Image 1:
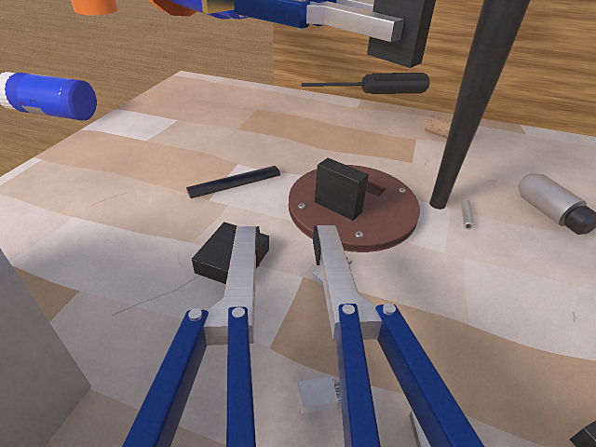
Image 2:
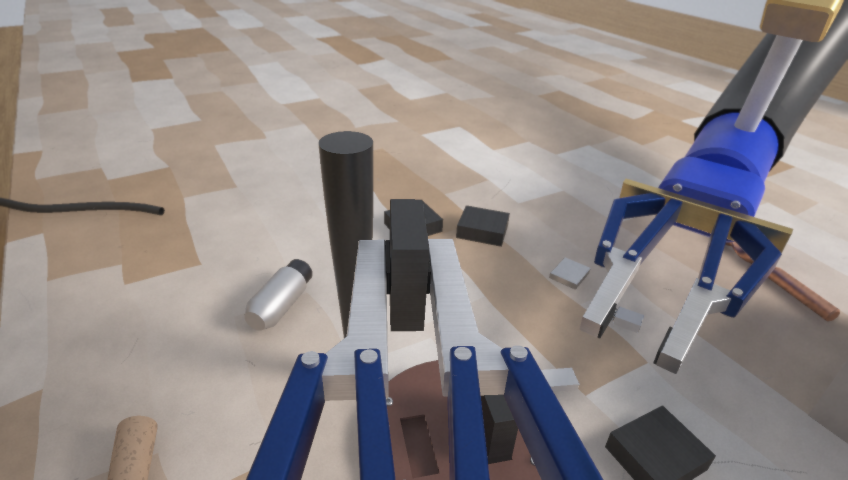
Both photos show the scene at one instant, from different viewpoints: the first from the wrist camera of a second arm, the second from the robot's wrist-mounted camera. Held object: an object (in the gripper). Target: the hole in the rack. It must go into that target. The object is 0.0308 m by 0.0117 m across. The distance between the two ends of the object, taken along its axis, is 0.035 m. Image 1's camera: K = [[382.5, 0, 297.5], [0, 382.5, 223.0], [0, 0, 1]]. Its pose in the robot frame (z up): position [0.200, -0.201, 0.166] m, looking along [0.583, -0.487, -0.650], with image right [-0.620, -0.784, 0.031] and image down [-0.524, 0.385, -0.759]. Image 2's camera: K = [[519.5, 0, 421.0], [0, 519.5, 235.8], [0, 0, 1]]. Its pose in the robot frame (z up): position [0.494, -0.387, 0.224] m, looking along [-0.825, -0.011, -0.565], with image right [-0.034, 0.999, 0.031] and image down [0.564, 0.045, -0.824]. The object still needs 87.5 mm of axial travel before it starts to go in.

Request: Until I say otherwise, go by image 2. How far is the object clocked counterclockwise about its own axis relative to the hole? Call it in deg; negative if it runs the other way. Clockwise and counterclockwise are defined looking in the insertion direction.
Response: -8

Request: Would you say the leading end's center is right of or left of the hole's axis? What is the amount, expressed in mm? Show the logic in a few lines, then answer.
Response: Leading end at [405, 302], hole at [418, 444]
Gap along the axis ≈ 87.5 mm
Pushed straight in, it lands at [402, 443]
Its miss has a component of 16.2 px left
Scale that way ≈ 2.14 px/mm
Offset = 16.2 / 2.14 = 7.6 mm
Final answer: left, 7.6 mm

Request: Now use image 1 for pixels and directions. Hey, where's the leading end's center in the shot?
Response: [393, 59]

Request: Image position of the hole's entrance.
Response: [363, 184]

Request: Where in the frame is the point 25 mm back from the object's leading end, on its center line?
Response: [402, 12]

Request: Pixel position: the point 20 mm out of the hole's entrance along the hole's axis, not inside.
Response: [367, 160]

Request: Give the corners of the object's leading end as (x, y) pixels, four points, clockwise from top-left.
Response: [366, 54], [378, 50], [421, 63], [410, 68]

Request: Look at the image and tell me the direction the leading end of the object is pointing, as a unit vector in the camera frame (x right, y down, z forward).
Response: [-0.02, 0.75, 0.66]

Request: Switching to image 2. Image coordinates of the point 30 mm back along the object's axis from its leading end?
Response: [407, 235]

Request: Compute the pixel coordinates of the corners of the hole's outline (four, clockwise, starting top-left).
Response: [399, 418], [424, 414], [439, 473], [412, 478]

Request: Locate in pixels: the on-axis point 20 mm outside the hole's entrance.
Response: [420, 417]

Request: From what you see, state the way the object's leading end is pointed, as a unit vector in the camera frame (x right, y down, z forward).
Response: [-0.05, 0.83, 0.56]

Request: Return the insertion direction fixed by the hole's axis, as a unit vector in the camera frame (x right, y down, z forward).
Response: [-0.03, 0.82, 0.57]

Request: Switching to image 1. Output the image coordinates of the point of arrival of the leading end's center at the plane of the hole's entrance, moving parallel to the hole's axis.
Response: [370, 181]
